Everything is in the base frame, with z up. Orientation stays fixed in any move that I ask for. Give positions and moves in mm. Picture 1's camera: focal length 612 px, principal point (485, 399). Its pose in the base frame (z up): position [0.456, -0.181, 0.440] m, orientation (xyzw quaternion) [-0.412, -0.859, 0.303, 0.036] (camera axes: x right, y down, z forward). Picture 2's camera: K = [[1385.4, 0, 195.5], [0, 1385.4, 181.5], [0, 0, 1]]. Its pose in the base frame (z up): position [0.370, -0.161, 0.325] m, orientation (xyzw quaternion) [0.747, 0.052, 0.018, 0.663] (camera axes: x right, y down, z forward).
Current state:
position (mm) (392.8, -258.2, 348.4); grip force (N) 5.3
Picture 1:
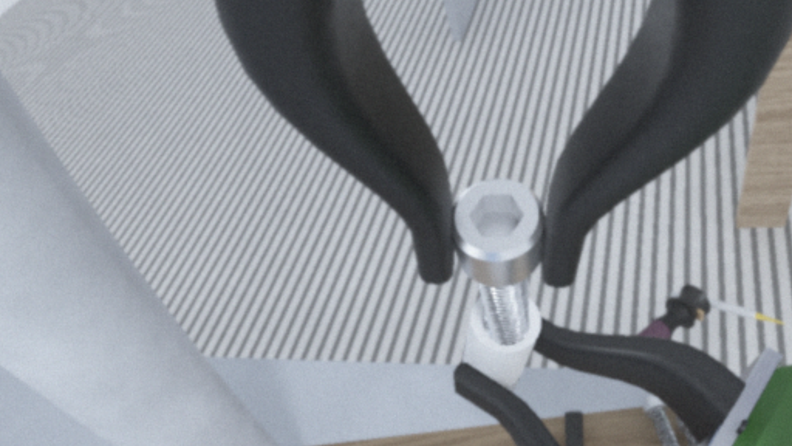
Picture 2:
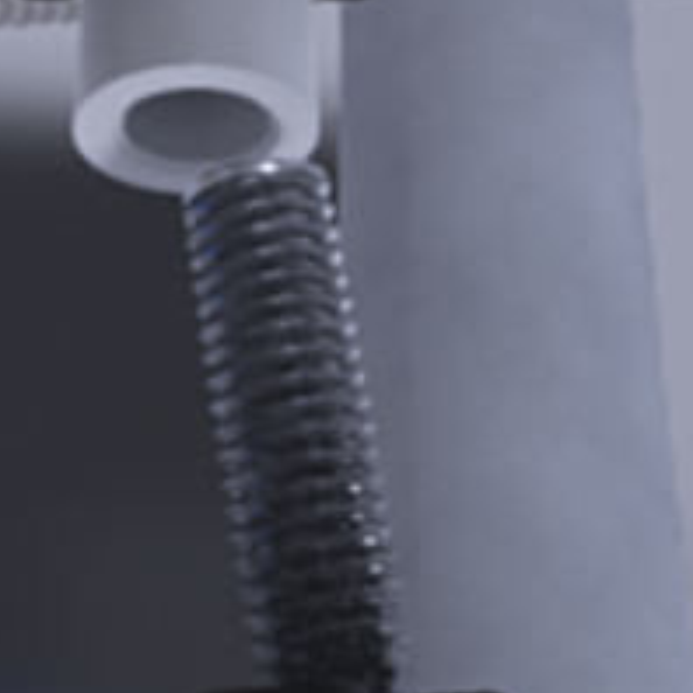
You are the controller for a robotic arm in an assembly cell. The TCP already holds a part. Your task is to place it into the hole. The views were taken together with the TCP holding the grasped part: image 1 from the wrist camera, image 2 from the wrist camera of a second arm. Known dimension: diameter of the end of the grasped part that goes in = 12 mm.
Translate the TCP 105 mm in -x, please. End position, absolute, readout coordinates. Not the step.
(287.8, -258.2, 348.4)
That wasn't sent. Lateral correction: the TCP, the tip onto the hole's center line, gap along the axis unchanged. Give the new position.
(388.5, -261.2, 349.6)
